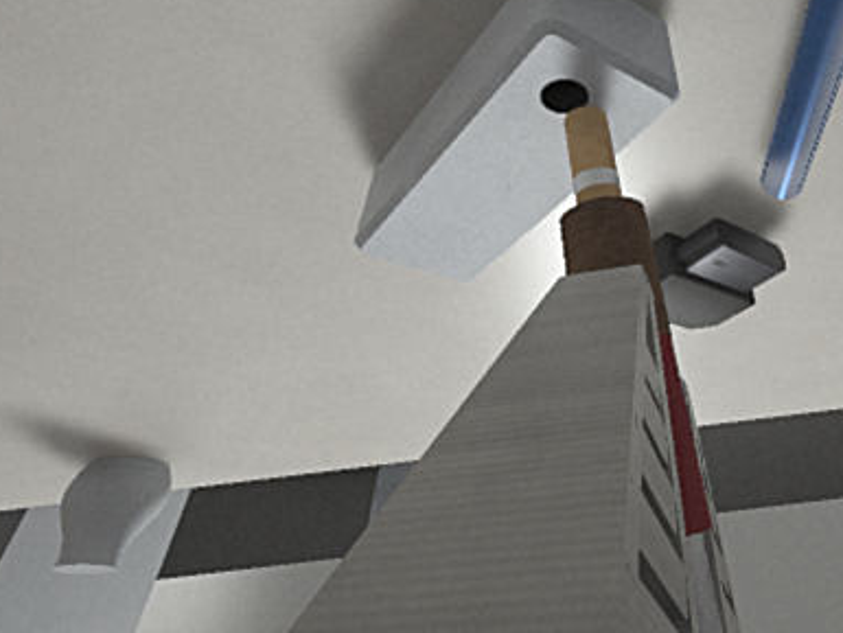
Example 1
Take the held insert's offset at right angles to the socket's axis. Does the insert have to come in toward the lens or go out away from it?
in
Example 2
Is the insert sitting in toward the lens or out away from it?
out
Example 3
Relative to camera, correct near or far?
Near
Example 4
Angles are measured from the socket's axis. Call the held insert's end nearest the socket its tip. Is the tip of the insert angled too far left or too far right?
Too far left
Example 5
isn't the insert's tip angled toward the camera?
yes
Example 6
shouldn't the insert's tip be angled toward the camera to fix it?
no
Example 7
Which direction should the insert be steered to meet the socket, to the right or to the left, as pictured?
It should be steered to the left.
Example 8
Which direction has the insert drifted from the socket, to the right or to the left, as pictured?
It has drifted to the right.
